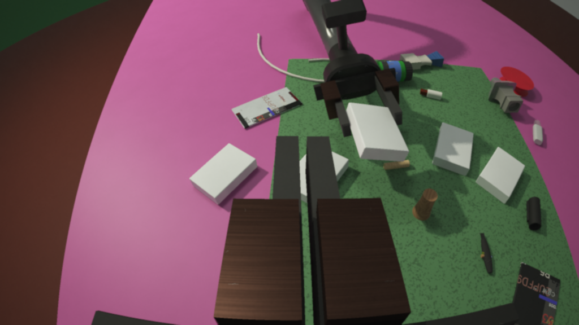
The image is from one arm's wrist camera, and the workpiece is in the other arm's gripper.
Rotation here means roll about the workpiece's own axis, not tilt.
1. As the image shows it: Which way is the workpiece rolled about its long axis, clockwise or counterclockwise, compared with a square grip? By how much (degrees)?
23° clockwise

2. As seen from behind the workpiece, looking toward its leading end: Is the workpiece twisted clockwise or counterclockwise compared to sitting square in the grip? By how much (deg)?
23° counterclockwise

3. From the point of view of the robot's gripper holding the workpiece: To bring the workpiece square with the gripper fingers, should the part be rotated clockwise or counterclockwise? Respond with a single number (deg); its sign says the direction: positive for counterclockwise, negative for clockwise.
-23

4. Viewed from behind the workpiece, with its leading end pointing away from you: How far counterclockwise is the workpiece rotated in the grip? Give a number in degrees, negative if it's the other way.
23
